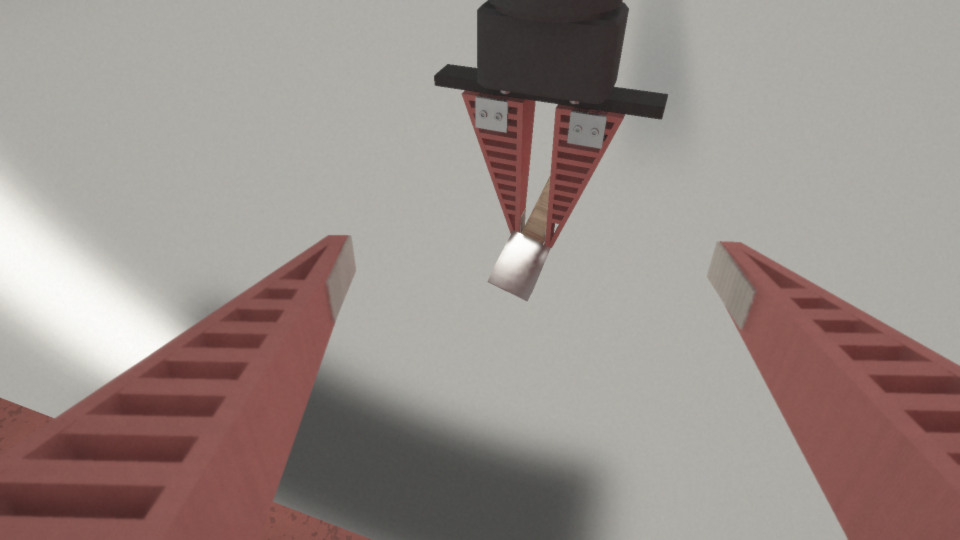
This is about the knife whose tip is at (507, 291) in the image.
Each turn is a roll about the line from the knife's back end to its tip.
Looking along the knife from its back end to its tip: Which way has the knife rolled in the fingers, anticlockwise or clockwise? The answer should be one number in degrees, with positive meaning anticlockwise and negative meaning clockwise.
17.5
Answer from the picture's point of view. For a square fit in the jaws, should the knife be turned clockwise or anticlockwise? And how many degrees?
anticlockwise, 17.5 degrees
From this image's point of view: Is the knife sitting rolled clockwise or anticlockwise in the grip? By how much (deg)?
clockwise, 17.5 degrees
